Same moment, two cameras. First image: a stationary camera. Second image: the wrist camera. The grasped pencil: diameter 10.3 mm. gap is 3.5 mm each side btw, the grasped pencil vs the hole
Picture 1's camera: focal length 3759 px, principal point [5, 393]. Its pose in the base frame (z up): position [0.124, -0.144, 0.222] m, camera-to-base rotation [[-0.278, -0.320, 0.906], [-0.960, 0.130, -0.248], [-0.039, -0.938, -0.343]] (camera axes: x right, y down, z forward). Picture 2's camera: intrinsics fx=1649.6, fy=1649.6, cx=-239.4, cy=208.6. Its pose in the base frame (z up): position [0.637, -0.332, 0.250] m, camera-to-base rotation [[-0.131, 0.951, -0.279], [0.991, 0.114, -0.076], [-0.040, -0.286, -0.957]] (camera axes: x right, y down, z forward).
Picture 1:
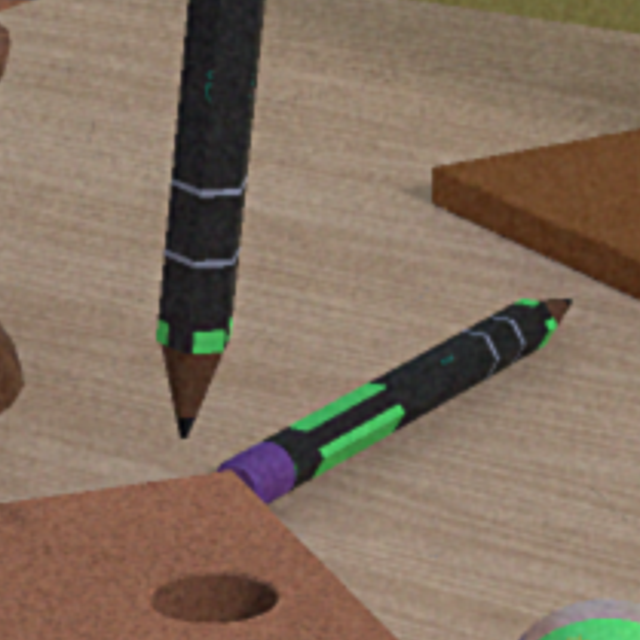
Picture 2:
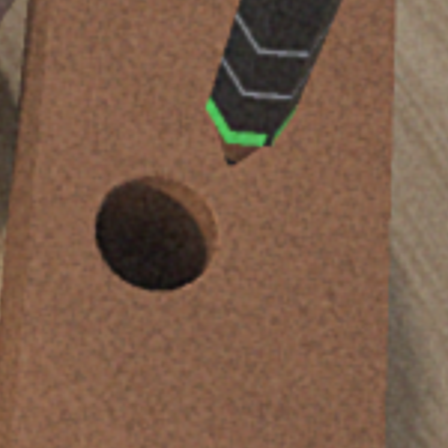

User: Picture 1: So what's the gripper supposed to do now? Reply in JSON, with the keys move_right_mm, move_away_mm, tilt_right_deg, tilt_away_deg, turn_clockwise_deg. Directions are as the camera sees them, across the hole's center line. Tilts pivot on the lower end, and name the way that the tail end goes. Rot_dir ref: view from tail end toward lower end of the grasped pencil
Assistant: {"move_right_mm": 3.4, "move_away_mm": 4.2, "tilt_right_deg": -6, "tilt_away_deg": 5, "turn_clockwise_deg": 0}

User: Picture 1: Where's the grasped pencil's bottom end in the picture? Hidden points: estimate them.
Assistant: [183, 437]

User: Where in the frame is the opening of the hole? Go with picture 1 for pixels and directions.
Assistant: [213, 596]

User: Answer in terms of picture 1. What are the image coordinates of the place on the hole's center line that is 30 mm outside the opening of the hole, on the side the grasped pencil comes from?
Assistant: [208, 389]

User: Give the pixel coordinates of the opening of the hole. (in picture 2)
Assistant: [156, 232]

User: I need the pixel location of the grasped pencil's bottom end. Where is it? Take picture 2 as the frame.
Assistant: [230, 162]

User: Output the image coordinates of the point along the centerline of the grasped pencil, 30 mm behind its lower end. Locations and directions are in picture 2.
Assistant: [272, 48]

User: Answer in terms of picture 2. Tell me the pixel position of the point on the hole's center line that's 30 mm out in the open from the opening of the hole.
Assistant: [202, 167]

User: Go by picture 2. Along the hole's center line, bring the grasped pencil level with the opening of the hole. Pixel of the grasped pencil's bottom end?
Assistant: [190, 216]

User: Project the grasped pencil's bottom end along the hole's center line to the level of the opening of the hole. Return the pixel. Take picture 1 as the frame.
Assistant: [187, 609]
